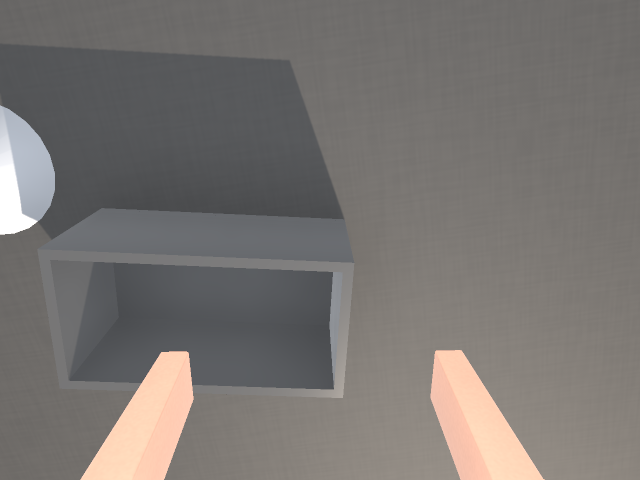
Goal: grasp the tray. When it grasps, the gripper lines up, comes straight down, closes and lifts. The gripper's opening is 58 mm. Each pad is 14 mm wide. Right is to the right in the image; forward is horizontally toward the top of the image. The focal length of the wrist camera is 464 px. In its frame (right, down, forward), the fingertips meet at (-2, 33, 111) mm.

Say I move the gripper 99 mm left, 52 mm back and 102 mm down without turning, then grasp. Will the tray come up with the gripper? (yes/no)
no

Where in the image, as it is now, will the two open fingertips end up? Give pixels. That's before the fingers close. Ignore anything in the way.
(46, 340) and (168, 340)

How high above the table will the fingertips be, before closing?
17 mm
